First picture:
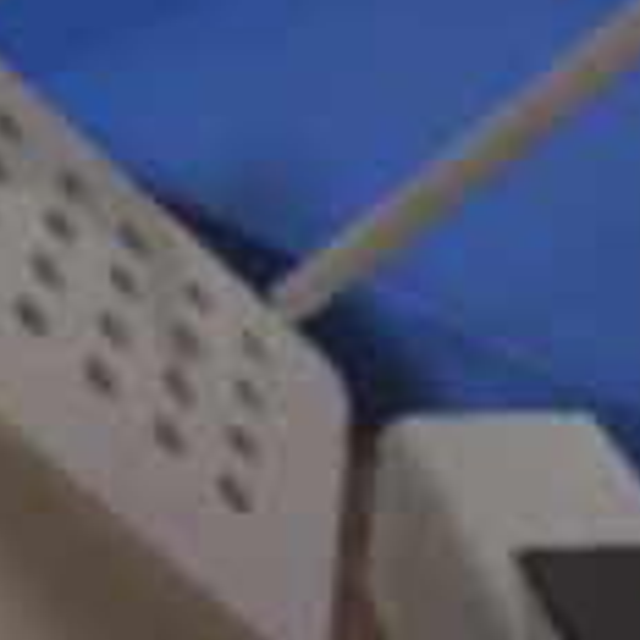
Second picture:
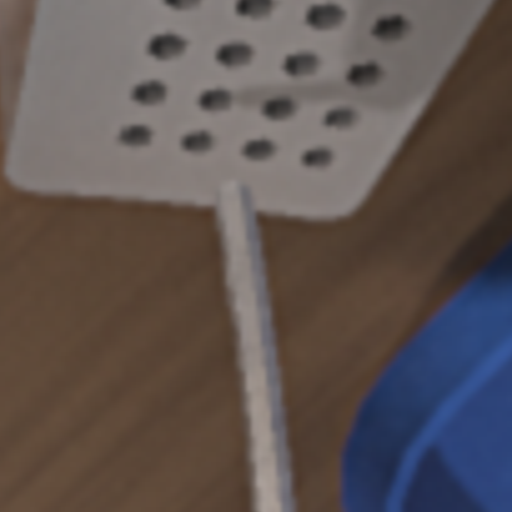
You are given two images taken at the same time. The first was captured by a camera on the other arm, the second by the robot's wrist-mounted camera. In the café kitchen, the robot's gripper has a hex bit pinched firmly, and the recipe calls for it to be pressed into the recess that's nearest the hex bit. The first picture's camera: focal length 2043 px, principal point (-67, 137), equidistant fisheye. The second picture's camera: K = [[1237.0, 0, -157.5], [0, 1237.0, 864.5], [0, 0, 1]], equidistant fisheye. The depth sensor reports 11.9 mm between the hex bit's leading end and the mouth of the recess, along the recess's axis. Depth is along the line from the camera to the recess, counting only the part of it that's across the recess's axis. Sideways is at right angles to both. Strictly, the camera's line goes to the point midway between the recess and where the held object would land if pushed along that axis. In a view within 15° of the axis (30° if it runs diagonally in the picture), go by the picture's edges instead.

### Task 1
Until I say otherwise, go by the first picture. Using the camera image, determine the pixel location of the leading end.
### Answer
(284, 307)
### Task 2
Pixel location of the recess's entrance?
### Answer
(180, 386)
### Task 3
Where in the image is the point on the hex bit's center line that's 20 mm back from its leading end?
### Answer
(472, 159)
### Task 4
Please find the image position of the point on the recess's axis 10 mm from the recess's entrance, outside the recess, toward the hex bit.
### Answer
(267, 319)
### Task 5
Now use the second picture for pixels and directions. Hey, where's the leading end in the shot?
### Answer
(232, 190)
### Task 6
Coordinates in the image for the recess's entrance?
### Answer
(216, 100)
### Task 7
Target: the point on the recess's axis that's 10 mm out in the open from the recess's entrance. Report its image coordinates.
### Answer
(229, 175)
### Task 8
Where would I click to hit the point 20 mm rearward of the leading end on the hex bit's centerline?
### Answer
(256, 363)
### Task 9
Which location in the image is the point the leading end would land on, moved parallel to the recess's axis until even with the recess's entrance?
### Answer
(216, 100)
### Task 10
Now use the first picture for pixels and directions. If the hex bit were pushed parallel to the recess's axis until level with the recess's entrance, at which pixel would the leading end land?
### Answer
(180, 387)
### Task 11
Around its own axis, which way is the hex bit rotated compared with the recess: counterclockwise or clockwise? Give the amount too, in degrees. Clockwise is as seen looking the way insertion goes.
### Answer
Unclear from this view: somewhere between 10 degrees clockwise and 28 degrees counterclockwise. A closer look or another angle would help.
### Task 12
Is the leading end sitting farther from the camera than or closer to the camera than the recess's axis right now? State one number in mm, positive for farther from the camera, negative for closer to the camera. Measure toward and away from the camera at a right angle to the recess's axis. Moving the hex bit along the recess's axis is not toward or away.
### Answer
0
